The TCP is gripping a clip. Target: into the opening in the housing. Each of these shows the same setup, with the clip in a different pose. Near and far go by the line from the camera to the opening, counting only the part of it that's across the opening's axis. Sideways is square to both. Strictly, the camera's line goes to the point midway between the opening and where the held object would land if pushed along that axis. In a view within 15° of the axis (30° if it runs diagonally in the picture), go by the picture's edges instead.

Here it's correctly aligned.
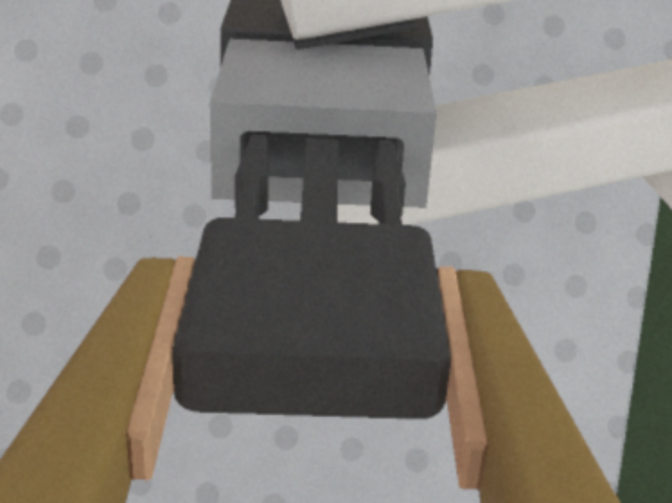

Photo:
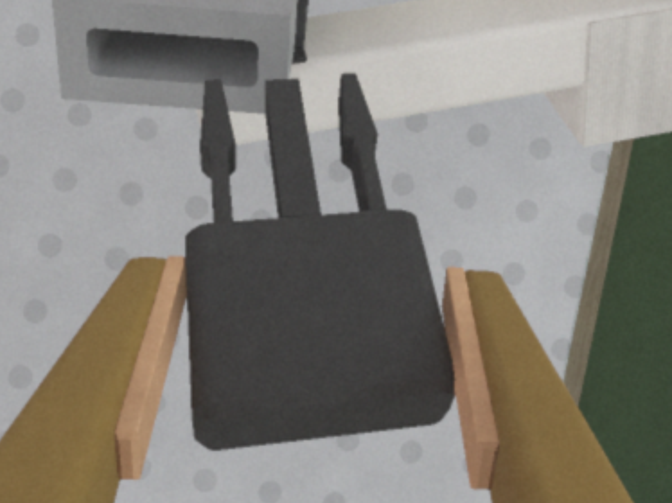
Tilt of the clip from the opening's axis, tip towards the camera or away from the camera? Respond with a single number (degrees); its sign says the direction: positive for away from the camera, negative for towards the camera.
-13
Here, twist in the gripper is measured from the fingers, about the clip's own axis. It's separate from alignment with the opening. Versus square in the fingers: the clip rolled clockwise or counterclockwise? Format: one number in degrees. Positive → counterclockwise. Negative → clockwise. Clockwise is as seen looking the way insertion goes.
-1
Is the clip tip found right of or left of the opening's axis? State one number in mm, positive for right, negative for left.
14.0
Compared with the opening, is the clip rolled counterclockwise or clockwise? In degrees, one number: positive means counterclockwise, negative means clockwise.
2
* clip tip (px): (281, 93)
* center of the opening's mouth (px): (173, 58)
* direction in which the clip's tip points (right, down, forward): [-0.16, -0.74, 0.66]

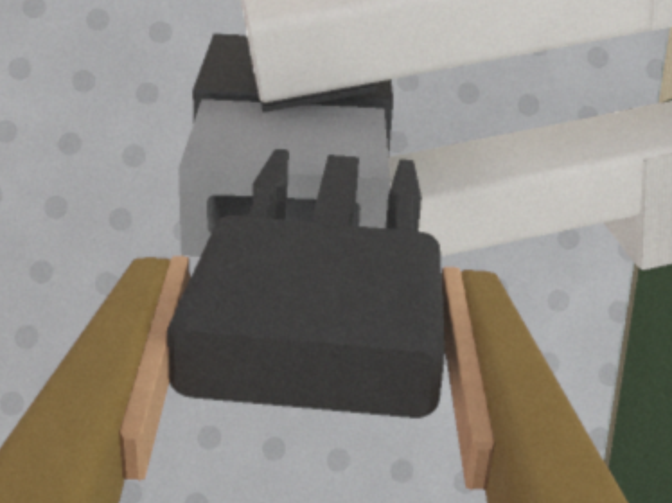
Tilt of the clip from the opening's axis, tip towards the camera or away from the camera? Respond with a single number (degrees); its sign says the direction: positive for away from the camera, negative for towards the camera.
5
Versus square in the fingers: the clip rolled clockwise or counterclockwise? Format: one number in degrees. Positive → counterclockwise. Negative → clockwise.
0
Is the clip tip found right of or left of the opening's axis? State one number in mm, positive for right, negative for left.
7.6
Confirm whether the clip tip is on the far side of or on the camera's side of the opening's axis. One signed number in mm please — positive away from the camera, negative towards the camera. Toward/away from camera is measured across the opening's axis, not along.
-9.7
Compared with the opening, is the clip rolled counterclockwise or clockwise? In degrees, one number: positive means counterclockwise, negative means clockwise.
0
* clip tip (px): (342, 174)
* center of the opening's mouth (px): (283, 218)
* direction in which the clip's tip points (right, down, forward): [0.06, -0.37, 0.93]

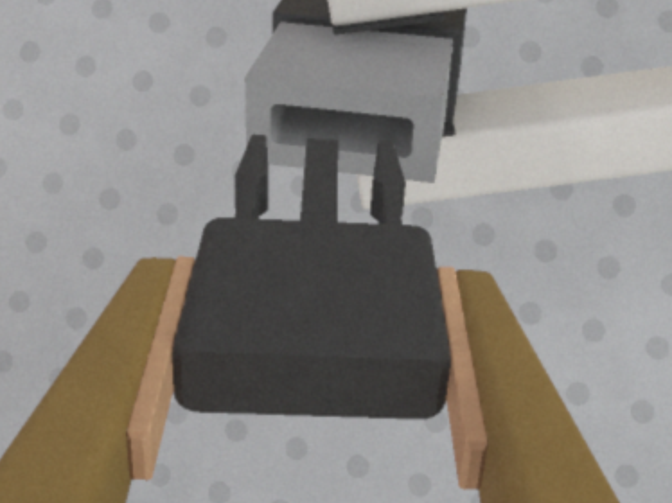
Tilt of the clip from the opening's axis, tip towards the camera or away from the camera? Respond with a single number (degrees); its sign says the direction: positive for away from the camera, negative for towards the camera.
4
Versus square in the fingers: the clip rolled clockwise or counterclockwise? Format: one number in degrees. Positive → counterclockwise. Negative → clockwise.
0
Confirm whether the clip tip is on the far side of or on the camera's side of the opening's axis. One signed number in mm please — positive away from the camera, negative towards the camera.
-3.8
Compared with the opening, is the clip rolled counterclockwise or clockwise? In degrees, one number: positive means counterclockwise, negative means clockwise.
-1
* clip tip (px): (321, 157)
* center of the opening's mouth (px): (340, 130)
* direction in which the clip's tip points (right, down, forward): [-0.02, -0.45, 0.89]

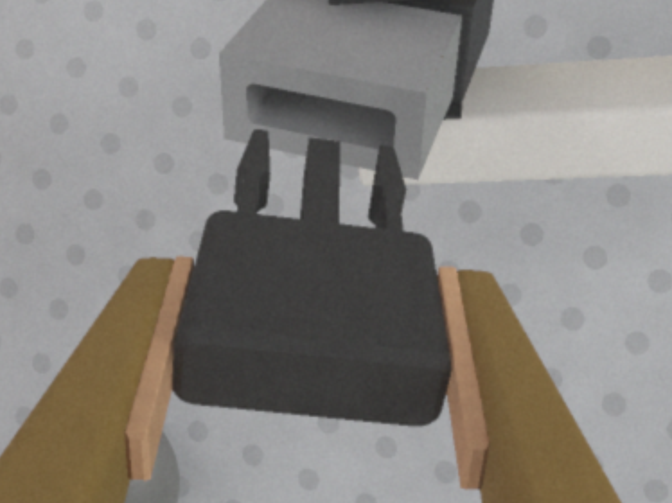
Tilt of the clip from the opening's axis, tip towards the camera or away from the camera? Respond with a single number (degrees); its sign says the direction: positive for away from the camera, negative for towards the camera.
15
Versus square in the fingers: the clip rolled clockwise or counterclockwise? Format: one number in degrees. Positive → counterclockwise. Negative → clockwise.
-5
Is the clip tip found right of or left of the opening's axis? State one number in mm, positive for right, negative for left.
3.0
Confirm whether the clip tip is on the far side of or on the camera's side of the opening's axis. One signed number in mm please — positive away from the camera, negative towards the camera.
0.1
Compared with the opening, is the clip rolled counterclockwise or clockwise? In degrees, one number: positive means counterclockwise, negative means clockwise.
-5
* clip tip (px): (321, 157)
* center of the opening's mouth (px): (319, 117)
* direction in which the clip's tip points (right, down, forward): [-0.02, -0.45, 0.89]

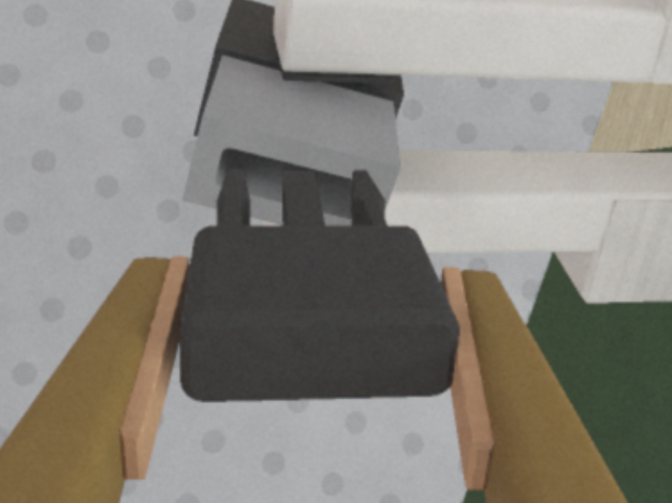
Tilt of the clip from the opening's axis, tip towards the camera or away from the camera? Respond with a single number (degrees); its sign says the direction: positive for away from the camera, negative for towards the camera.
10
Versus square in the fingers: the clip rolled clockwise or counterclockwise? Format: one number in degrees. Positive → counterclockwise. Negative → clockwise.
0
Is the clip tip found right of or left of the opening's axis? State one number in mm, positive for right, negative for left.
1.0
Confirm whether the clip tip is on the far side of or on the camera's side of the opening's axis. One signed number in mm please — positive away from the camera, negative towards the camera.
-4.8
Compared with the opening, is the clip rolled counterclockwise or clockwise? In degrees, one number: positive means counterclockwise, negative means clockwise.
13
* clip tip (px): (297, 190)
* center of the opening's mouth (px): (290, 184)
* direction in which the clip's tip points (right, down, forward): [-0.12, -0.29, 0.95]

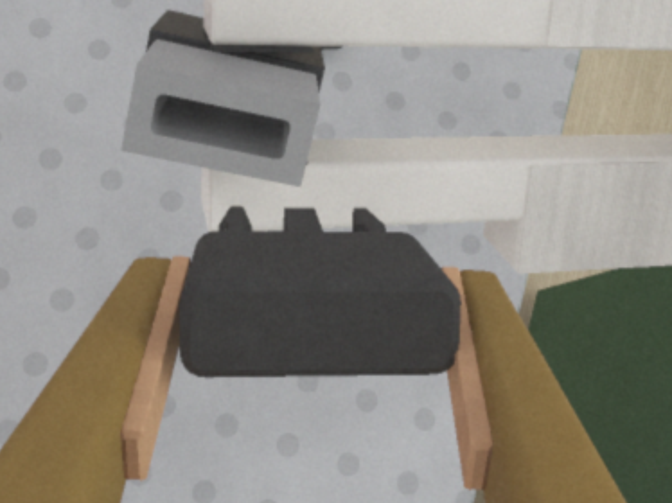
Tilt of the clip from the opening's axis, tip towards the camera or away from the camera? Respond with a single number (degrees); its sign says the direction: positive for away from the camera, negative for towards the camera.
10
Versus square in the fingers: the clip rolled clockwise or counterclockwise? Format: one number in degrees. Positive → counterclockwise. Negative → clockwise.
1
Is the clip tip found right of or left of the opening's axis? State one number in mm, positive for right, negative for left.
12.3
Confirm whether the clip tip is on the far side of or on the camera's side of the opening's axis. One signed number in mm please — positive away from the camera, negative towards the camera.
6.0
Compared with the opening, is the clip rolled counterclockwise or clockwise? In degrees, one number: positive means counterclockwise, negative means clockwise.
11
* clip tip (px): (298, 228)
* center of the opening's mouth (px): (221, 127)
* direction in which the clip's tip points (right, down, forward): [-0.12, -0.11, 0.99]

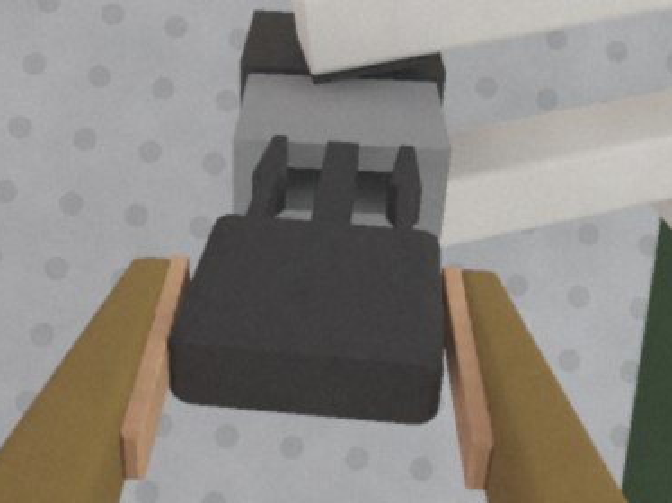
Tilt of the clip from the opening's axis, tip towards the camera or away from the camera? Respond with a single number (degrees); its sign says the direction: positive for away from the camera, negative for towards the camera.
0
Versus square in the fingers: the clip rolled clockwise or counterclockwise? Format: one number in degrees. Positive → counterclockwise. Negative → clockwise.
0
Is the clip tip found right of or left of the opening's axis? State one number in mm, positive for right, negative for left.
0.3
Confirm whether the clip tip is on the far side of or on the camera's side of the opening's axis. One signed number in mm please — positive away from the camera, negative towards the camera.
-5.8
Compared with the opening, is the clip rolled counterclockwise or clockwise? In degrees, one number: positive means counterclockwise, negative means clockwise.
0
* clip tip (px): (342, 160)
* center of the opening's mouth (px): (340, 191)
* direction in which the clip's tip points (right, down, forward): [0.06, -0.44, 0.90]
